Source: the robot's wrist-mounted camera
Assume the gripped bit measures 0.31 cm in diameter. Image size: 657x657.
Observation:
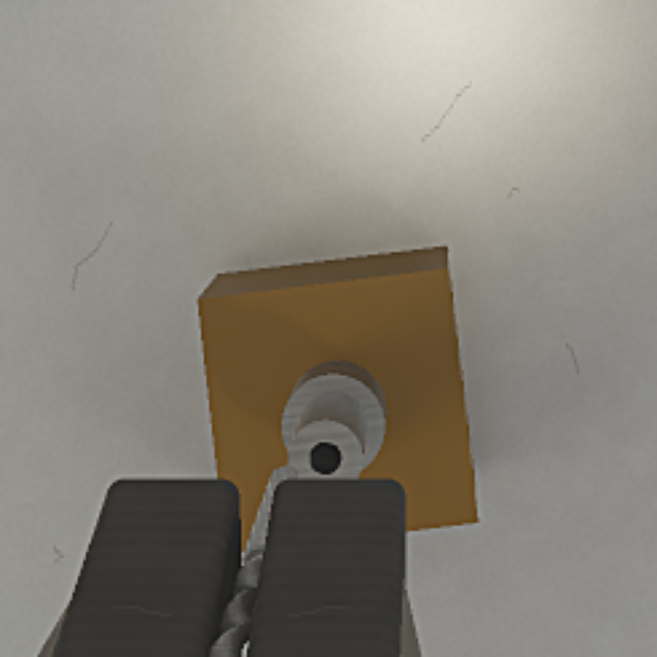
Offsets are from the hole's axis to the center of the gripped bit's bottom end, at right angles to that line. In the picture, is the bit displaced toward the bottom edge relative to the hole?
No
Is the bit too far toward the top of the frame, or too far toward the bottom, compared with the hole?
Too far toward the top
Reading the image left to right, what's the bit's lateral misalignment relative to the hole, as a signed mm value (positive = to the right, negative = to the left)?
-1.8 mm
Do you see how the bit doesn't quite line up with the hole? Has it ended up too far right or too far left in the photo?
It's ended up too far left.
